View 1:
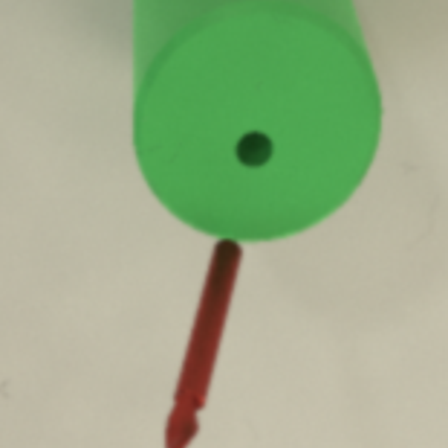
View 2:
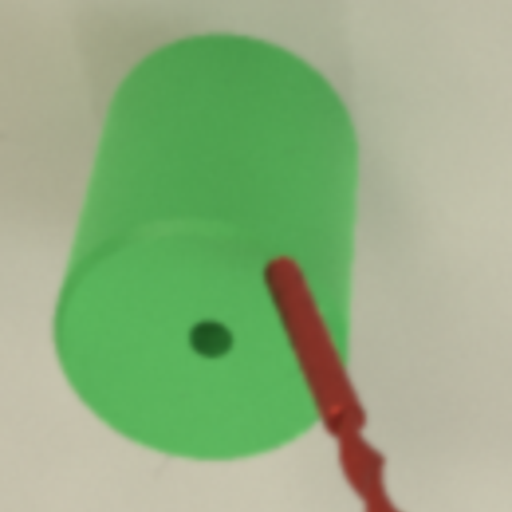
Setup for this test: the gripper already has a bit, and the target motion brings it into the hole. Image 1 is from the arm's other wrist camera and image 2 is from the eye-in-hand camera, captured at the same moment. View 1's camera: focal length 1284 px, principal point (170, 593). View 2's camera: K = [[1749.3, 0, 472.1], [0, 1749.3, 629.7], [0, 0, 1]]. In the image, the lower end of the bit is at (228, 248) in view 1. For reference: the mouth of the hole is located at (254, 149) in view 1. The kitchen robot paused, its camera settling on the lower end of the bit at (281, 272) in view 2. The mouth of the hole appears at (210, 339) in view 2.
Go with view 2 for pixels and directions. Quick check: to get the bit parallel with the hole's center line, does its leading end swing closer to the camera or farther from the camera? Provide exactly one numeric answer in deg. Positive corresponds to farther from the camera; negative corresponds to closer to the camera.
-6

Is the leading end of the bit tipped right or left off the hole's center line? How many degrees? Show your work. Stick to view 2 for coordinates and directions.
Leading end at (281, 272)
30 mm back along its center line: (361, 458)
If it were straight, that would be at (258, 486)
The difference has a component of 97.6 px right
At about 12.89 px/mm, that's 97.6 / 12.89 = 7.6 mm
Its tail end leans asin(7.6 / 30) = 15° that way, so its leading end points left
Final answer: Left, 15 degrees

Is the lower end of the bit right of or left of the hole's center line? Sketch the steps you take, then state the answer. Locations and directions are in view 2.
Leading end at (281, 272), hole at (210, 339)
Gap along the axis ≈ 2.0 mm
Pushed straight in, it lands at (282, 259)
Its miss has a component of 60.9 px right
Scale that way ≈ 10.91 px/mm
Offset = 60.9 / 10.91 = 5.6 mm
Final answer: Right

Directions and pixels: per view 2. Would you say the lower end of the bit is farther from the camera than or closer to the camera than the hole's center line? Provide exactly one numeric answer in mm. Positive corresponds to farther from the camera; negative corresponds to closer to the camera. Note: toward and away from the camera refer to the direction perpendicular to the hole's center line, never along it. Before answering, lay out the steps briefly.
View 2: leading end at (281, 272), hole at (210, 339)
View 1: leading end at (228, 248), hole at (254, 149)
Let g be the gap along the axis, d the offset away from view 2's camera, and s the offset to the right in view 2
s ≈ 5.6 mm
In view 2 it looks -7.0 mm out along the axis: 0.59 g + 0.81 d - 0.02 s = -7.0
In view 1 it looks 10.3 mm out along the axis: 0.44 g - 0.89 d + 0.09 s = 10.3
Solving: g = 2.0 mm, d = -10.0 mm
Final answer: -10.0
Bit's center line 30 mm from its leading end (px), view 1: (179, 437)
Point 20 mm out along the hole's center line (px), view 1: (267, 240)
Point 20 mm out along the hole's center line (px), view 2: (190, 474)
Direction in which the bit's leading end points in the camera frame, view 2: [-0.29, -0.63, 0.72]
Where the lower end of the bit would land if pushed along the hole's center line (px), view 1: (227, 239)
